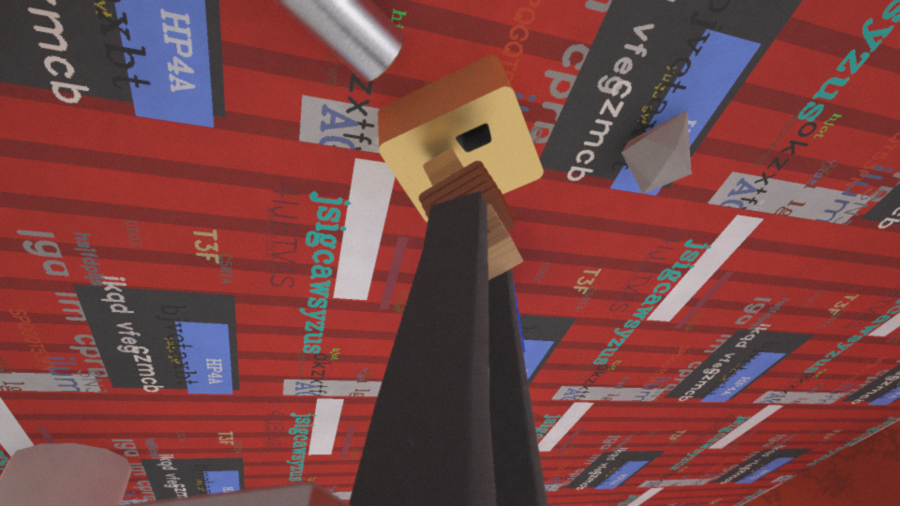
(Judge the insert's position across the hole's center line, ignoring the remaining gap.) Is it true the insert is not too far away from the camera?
No

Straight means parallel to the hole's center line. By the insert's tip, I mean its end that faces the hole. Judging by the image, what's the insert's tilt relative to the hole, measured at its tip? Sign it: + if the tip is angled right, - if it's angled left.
-11.2°

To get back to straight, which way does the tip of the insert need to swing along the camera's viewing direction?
Away from the camera

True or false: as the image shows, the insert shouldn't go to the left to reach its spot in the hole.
True

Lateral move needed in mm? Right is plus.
14.2 mm

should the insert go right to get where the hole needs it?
yes
